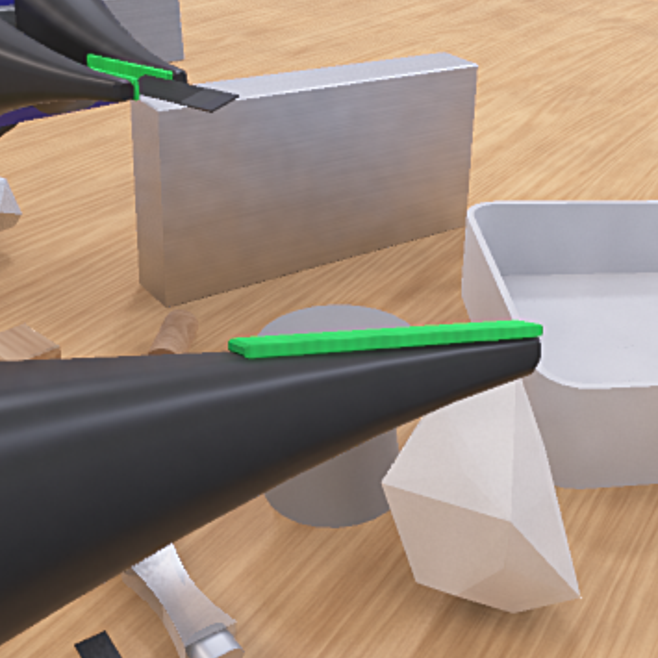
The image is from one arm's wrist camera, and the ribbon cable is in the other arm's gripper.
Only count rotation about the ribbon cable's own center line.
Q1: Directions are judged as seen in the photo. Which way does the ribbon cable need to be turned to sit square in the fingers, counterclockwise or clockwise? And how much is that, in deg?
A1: 15 degrees clockwise
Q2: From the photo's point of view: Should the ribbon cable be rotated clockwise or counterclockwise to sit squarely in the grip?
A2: Clockwise
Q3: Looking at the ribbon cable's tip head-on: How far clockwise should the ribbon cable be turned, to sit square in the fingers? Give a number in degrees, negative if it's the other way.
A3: 15
